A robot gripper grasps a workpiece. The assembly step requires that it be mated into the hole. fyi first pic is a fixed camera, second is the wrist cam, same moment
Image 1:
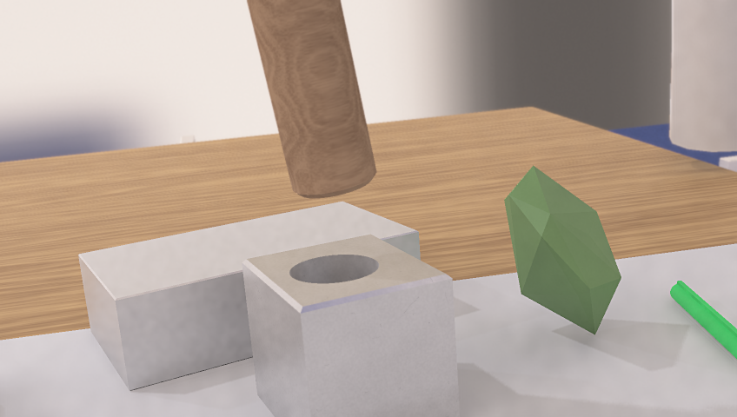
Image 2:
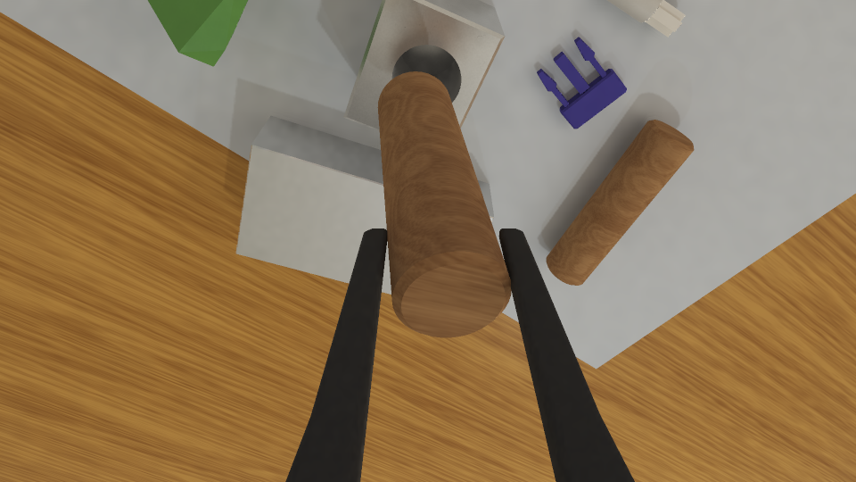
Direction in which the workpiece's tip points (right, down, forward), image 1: [0.20, 0.93, 0.30]
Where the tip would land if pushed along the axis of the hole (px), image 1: (342, 264)
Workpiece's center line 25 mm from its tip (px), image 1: (319, 112)
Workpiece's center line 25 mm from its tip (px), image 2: (420, 135)

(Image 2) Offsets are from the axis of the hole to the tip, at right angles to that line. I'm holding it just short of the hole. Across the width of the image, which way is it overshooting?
To the left.
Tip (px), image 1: (335, 185)
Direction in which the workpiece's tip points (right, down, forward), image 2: [-0.11, -0.63, 0.77]

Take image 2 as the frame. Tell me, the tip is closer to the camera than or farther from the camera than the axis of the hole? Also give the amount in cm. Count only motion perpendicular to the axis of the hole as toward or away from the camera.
0.06 cm farther

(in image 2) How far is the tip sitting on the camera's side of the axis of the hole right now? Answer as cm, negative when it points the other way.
-0.06
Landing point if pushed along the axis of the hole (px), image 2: (416, 80)
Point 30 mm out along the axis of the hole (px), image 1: (326, 180)
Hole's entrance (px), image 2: (426, 80)

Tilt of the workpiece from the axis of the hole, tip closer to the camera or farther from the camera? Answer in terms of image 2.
Closer

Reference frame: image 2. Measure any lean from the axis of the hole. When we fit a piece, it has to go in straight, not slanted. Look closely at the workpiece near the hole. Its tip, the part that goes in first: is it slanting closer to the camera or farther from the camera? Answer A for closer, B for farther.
A
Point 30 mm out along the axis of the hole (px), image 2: (424, 107)
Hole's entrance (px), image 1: (334, 268)
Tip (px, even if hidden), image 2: (414, 105)

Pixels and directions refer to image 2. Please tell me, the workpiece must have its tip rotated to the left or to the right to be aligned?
To the right.

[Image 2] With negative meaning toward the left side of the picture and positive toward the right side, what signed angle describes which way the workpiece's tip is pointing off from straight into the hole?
-8°
